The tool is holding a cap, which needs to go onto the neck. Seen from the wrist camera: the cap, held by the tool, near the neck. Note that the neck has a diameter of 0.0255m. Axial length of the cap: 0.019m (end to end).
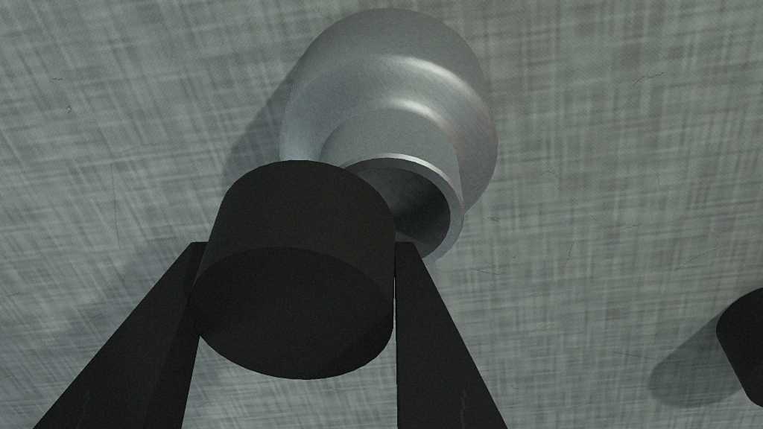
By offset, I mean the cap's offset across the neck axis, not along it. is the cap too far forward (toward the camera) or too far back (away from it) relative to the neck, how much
too far back, 3 mm

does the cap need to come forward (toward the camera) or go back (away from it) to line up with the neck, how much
forward, 3 mm

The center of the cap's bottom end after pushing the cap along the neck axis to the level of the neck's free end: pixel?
(308, 226)

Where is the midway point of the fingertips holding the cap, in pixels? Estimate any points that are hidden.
(303, 249)

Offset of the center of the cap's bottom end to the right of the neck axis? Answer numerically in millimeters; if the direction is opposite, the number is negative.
-13

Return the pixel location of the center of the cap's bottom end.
(307, 230)

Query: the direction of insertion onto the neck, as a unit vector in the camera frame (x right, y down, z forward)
[0.02, -0.62, 0.78]

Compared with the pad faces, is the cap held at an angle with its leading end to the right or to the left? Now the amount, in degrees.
Right, 2°

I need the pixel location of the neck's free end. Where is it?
(387, 220)

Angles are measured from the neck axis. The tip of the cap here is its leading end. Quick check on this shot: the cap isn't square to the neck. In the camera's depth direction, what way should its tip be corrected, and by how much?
Away from the camera, 3°

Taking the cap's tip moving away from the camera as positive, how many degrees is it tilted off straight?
-3°

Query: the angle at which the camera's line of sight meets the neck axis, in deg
39°

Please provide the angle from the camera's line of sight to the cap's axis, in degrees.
43°

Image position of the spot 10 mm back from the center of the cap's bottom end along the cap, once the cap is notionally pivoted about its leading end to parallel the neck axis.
(300, 271)

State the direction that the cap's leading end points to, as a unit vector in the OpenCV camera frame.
[0.03, -0.66, 0.75]
